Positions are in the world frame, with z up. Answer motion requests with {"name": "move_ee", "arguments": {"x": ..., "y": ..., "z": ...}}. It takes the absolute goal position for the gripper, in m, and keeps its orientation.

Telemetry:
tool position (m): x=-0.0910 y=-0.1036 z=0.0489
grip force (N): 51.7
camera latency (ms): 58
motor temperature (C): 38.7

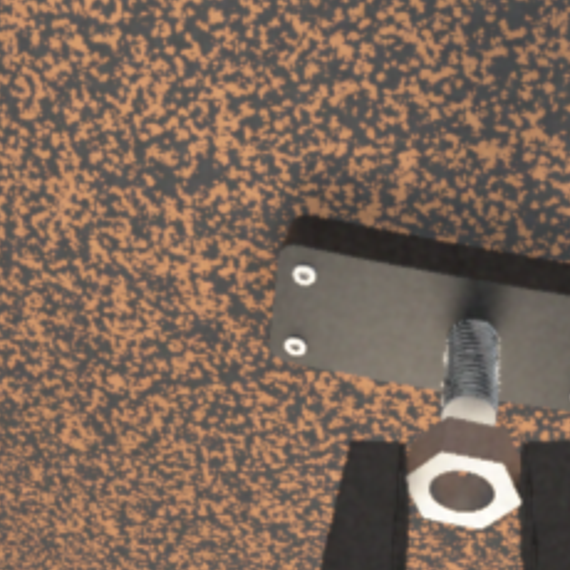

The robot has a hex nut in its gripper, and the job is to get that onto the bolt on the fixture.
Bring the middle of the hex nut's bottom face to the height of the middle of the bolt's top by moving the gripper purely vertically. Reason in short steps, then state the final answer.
Now at x=-0.0910 y=-0.1036 z=0.0489
Move by x=0.0000 y=0.0000 z=-0.0091
x: -0.0910 + 0.0000 = -0.0910
y: -0.1036 + 0.0000 = -0.1036
z: 0.0489 - 0.0091 = 0.0398
Answer: {"name": "move_ee", "arguments": {"x": -0.0910, "y": -0.1036, "z": 0.0398}}
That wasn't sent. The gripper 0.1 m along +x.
{"name": "move_ee", "arguments": {"x": 0.0090, "y": -0.1036, "z": 0.0489}}
